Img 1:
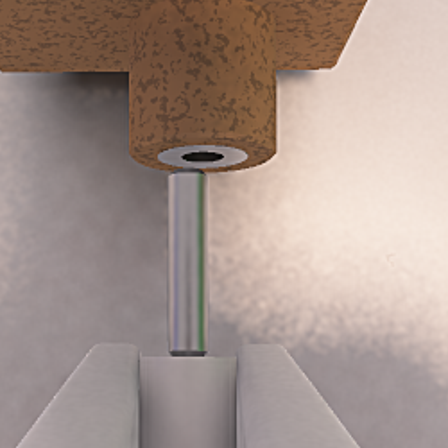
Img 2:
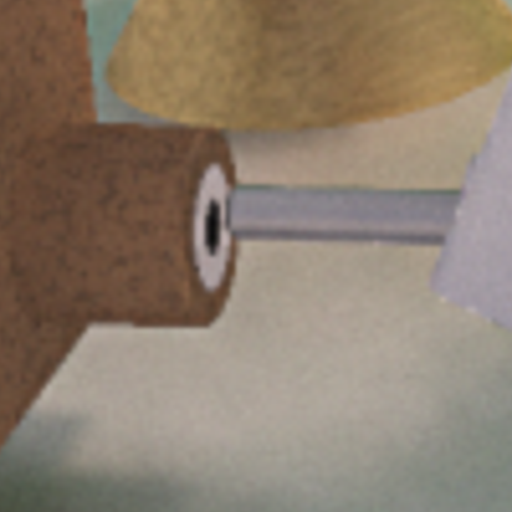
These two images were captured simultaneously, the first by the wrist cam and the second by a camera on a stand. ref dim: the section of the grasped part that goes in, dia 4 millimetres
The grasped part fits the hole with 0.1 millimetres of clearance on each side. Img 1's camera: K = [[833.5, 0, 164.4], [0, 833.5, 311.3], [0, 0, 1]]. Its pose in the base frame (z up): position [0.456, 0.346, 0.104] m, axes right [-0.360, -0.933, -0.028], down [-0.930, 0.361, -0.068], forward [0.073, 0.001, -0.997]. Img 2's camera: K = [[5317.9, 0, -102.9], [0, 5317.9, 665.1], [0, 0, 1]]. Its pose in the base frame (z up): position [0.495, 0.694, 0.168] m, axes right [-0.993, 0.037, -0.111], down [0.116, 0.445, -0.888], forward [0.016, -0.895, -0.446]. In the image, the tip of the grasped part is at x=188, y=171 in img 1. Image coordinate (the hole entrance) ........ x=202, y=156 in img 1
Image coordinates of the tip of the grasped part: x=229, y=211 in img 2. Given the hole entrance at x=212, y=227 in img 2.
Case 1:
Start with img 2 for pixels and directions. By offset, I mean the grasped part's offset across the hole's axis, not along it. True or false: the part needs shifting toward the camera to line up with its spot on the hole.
False
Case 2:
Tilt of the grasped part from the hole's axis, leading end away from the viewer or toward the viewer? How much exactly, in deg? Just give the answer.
0°
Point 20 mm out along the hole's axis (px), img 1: x=203, y=358
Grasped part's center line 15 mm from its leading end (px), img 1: x=188, y=325
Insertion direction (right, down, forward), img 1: [0.00, -1.00, 0.07]
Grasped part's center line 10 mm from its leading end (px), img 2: x=364, y=216
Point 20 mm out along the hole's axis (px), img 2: x=482, y=233
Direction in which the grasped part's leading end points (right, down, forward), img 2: [-0.94, -0.06, 0.34]
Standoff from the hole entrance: 0.0019 m
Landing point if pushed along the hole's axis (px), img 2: x=204, y=211
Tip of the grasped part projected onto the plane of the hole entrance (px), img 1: x=188, y=152
